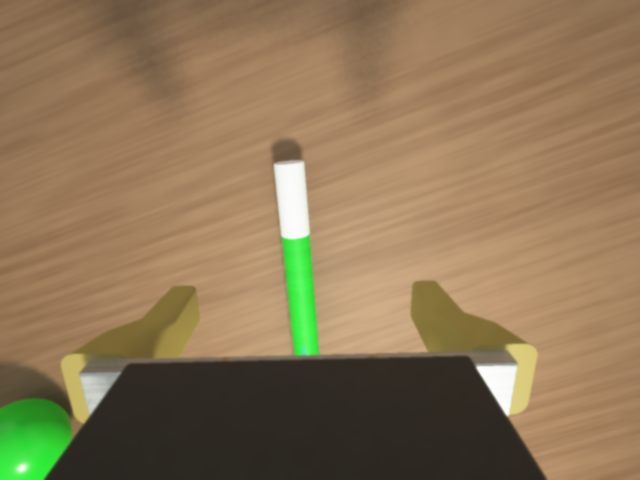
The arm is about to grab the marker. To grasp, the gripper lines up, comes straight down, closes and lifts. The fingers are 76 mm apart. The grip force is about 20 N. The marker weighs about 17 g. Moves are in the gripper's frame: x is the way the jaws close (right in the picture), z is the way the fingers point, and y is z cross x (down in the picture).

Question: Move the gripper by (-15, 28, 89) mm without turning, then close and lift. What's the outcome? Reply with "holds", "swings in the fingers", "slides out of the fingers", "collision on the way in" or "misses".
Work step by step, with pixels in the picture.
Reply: Open fingertips: (219, 276) and (347, 273)
Their height above the table: 5 mm
Way in: clear.
The fingers overlap it by 11 mm from their tips.
Width at the pads: 16 mm
Once gripped, the pads press on it head-on.
Weight: about 17 g
Center of mass: (300, 281), 3 mm horizontally from the middle of where it's gripped
The pads can hold that.
Answer: holds

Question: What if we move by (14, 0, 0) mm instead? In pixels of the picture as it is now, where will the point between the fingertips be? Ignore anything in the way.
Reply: (343, 301)

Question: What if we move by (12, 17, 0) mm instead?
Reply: (338, 343)

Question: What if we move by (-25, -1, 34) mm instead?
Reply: (250, 266)

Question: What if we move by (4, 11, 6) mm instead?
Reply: (316, 321)

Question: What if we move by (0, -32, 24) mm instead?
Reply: (304, 199)

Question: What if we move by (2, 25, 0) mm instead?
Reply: (311, 362)

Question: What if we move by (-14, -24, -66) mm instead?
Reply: (215, 357)

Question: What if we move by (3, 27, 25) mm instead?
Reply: (315, 330)
